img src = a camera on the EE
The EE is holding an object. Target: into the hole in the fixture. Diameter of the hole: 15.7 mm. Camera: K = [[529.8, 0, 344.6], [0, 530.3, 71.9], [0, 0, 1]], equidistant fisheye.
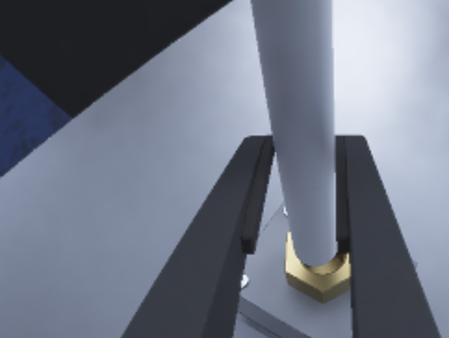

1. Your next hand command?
Move the object 2 mm right and 3 mm away from the camera. Then guide it straight in.

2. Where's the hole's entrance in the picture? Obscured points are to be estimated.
(322, 252)

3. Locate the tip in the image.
(315, 246)

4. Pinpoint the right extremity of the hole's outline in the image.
(344, 250)

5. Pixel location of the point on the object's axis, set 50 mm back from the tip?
(306, 165)

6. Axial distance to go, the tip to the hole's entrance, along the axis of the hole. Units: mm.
12 mm

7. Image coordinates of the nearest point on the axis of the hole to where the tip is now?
(321, 238)

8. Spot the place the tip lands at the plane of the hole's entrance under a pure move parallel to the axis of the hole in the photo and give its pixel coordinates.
(316, 259)

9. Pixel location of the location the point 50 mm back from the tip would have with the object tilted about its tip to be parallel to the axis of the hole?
(308, 166)
